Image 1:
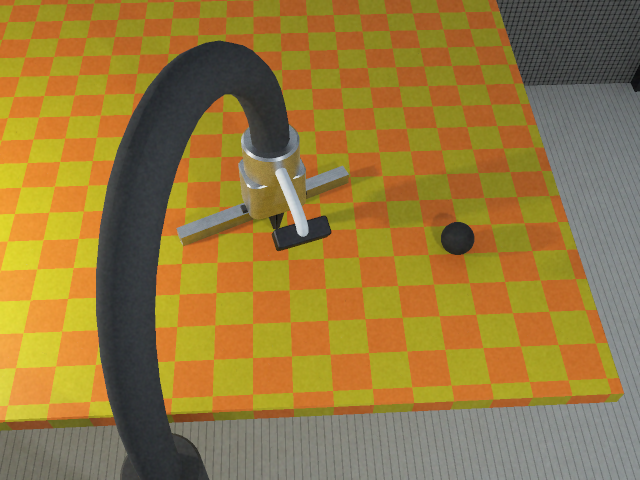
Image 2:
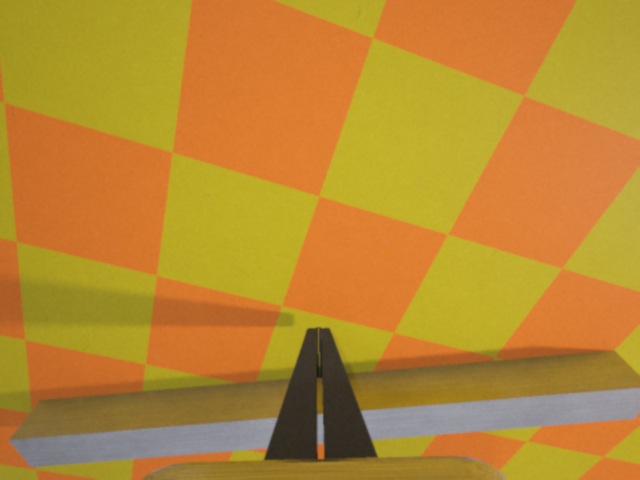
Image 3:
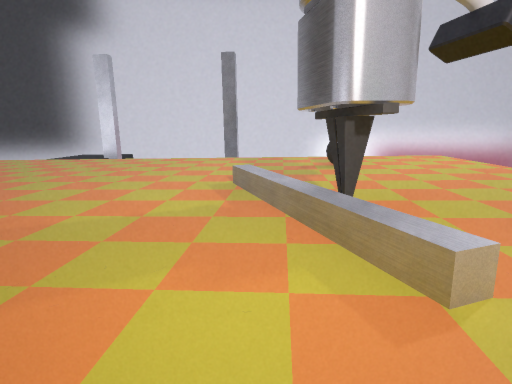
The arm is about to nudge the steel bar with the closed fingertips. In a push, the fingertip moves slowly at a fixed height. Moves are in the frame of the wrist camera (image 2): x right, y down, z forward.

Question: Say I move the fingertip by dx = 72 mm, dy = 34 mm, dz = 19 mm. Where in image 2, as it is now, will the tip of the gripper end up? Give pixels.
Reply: (479, 397)

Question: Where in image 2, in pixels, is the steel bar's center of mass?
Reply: (321, 408)

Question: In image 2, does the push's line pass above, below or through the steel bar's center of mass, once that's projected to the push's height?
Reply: Above it

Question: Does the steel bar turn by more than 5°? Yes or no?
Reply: Yes
